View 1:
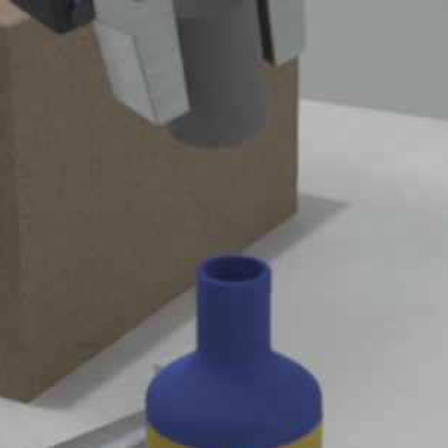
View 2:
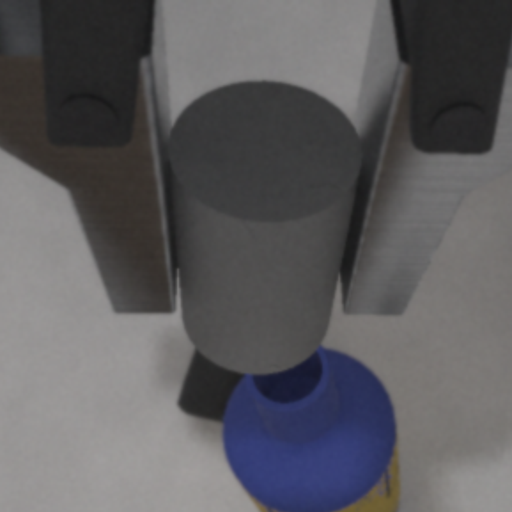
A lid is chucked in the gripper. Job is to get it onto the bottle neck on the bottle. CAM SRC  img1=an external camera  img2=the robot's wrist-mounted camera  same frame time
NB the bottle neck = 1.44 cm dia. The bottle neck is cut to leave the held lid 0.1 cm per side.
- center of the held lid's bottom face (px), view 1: (218, 119)
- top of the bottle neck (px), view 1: (233, 269)
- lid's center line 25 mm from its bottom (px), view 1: (201, 2)
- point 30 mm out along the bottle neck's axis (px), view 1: (233, 119)
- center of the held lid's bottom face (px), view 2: (256, 311)
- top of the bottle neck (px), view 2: (287, 370)
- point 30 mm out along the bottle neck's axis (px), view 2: (252, 275)
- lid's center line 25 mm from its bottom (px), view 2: (264, 166)
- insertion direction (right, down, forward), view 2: [0.17, 0.35, 0.92]
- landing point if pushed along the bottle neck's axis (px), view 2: (288, 396)
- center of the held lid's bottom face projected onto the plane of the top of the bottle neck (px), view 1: (219, 261)

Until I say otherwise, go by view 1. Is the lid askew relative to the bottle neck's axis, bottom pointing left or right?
right

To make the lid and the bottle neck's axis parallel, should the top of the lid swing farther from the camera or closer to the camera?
farther

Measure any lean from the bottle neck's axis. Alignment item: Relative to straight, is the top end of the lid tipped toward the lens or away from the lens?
The top end is tipped 13° toward the lens.

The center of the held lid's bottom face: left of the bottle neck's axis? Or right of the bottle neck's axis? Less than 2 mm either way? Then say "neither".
left

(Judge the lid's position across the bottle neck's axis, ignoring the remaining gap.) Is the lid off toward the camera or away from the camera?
away from the camera

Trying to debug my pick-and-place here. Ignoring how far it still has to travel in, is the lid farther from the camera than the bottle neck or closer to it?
Farther

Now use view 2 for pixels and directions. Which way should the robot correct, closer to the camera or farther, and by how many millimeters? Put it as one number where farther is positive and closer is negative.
+4 mm

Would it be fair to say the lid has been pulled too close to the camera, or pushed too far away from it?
pulled
